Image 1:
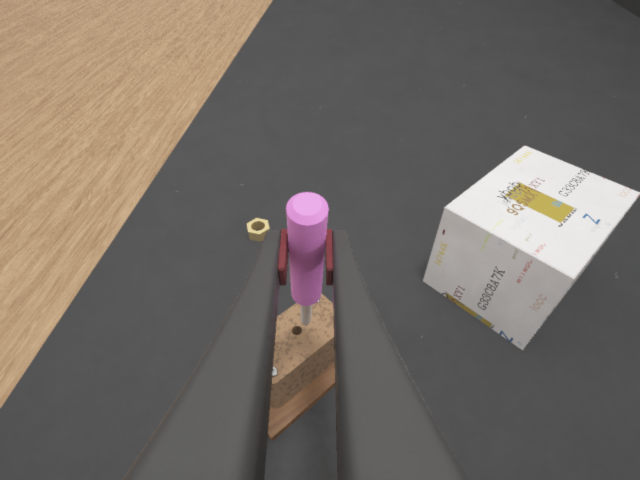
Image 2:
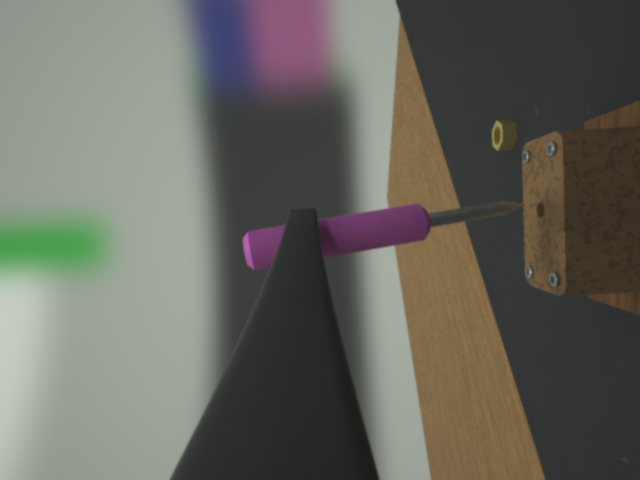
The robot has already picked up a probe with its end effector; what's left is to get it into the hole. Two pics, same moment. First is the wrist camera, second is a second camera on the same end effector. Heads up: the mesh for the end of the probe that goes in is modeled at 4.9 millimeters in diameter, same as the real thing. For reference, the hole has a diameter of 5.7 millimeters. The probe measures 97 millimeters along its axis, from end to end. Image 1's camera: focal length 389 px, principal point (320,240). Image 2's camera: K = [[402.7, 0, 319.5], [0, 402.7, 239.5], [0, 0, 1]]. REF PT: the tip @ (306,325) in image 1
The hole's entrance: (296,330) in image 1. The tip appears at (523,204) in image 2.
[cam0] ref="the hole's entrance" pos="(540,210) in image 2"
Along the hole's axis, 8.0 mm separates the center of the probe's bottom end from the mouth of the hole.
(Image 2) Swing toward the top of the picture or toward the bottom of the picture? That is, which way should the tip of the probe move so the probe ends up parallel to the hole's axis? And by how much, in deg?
Down, 6 degrees
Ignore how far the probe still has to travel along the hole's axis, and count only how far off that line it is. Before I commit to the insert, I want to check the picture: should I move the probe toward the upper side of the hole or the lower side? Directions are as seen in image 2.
Move it toward the lower side in the picture.
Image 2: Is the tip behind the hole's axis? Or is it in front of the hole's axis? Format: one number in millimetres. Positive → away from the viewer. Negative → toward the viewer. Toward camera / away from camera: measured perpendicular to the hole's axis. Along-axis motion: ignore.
-4.9
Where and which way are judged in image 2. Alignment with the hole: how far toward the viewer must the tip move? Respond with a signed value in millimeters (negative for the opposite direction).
-4.9
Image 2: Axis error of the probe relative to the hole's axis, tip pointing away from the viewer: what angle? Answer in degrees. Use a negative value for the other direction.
+10
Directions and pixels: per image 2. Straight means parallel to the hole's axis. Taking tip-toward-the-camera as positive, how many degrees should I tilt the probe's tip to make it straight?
10 degrees
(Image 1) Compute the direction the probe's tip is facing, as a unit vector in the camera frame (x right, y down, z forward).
[-0.03, 0.55, 0.83]
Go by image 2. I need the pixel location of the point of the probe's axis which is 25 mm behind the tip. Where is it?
(455,216)
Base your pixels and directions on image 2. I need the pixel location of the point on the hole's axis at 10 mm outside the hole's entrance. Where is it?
(512,211)
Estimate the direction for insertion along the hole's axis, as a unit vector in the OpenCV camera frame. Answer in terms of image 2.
[1.00, -0.05, -0.06]
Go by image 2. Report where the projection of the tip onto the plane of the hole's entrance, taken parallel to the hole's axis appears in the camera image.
(547,203)
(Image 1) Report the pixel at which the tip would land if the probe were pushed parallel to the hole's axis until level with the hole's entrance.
(306,334)
